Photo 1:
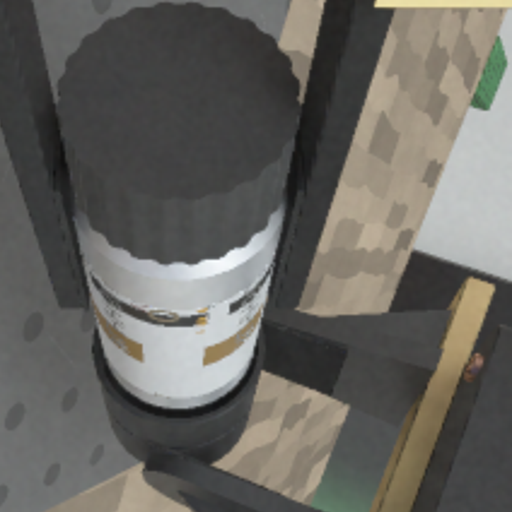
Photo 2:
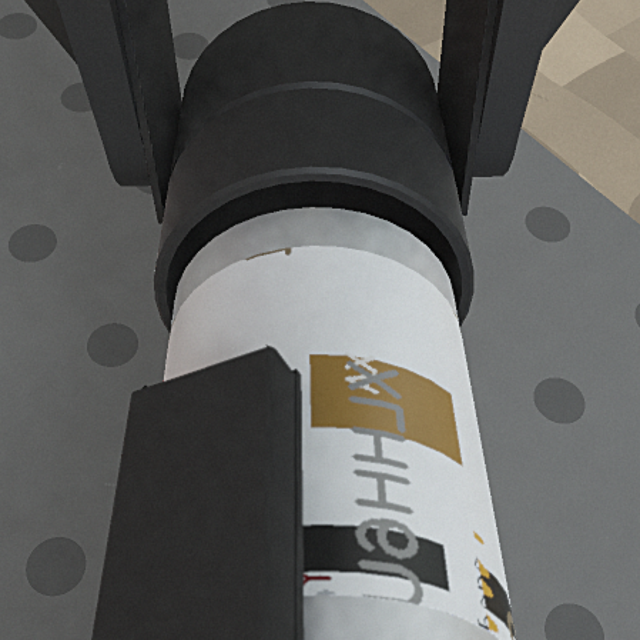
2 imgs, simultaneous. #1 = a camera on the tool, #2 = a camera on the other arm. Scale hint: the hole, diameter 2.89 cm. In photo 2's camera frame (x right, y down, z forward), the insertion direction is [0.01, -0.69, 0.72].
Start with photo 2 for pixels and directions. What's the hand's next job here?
It's lined up and straight, so push it straight in.

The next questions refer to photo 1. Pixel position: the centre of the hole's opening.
[178, 343]

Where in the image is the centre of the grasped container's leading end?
[178, 342]

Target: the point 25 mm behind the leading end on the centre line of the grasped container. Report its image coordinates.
[178, 269]

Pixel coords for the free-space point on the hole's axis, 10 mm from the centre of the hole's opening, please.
[178, 318]

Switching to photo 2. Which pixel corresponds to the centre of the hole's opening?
[313, 299]

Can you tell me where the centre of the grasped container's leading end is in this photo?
[313, 301]

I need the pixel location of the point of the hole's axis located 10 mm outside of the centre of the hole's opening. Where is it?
[315, 377]

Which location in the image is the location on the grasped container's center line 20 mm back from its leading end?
[317, 473]

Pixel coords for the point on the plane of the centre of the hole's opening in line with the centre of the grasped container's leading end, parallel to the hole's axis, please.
[313, 299]

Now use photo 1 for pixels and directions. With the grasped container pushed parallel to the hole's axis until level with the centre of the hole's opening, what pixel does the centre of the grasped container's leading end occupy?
[178, 343]
